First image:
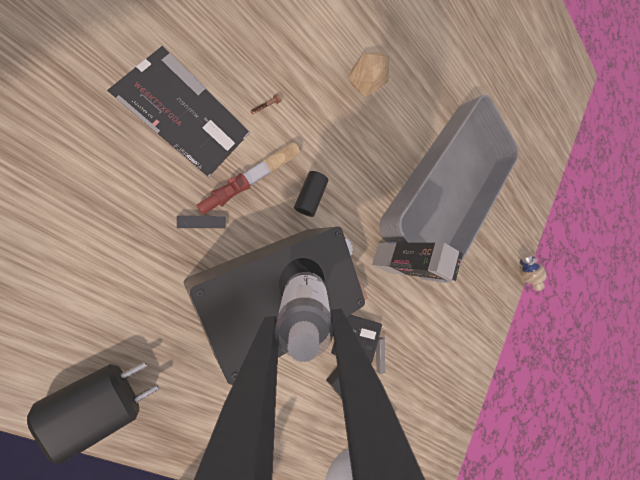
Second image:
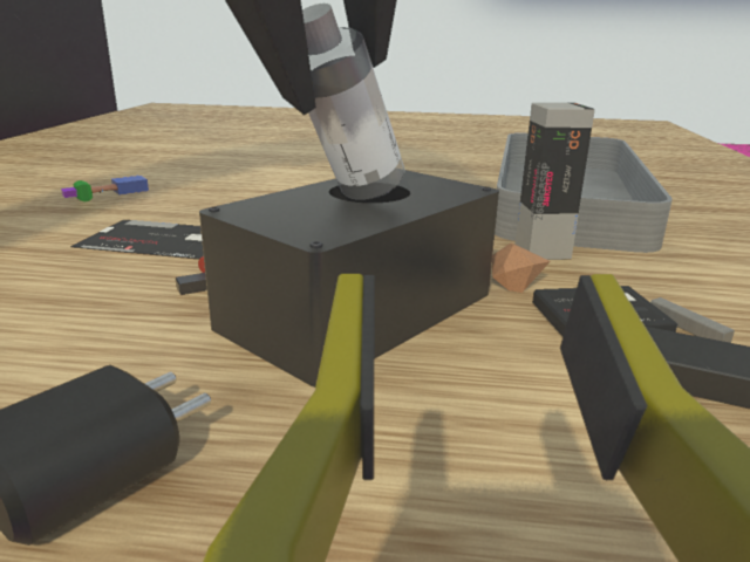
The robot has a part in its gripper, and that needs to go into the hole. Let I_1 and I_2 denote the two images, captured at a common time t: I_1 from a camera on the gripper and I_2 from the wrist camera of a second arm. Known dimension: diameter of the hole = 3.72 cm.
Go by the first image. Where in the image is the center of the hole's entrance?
[302, 283]
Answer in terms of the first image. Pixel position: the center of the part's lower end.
[305, 291]
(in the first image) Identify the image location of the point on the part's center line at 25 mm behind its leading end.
[305, 304]
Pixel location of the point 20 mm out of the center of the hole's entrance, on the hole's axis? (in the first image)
[315, 286]
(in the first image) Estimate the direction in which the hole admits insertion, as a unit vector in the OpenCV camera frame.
[-0.48, 0.01, 0.88]
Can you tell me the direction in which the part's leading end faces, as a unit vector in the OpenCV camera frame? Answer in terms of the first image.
[-0.04, -0.17, 0.98]
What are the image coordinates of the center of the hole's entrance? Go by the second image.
[369, 191]
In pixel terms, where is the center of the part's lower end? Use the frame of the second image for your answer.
[373, 180]
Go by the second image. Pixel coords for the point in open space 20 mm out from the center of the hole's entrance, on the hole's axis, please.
[370, 147]
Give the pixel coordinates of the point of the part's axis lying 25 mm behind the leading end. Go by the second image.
[355, 133]
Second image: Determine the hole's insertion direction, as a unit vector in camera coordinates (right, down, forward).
[-0.02, 0.92, 0.39]
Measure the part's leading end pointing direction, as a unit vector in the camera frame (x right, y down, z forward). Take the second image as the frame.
[0.29, 0.67, 0.68]
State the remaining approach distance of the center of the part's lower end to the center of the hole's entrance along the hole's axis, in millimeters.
6 mm
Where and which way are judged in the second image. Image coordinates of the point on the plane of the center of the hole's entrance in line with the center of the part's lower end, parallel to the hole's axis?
[373, 194]
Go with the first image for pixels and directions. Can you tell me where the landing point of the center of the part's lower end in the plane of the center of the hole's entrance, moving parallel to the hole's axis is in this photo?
[301, 289]
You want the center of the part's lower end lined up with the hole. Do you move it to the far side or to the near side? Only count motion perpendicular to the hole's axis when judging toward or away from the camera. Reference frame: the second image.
Far side
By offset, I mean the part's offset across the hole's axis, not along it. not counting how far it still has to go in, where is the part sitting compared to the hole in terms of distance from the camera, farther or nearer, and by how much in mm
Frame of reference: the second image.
nearer, 5 mm
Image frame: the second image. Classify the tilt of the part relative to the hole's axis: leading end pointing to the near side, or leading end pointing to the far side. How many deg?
Far side, 22.5°
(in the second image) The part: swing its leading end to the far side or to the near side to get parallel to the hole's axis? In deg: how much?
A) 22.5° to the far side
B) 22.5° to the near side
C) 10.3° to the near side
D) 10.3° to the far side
B
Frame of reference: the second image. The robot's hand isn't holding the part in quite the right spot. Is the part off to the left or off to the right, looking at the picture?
It's off to the right.
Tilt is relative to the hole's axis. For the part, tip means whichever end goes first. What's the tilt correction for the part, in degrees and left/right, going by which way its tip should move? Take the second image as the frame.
17.7° left
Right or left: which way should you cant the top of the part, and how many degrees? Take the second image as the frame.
Right, 17.7 degrees
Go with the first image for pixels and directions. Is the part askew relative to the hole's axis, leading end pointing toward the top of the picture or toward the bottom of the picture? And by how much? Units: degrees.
Up, 18.4°
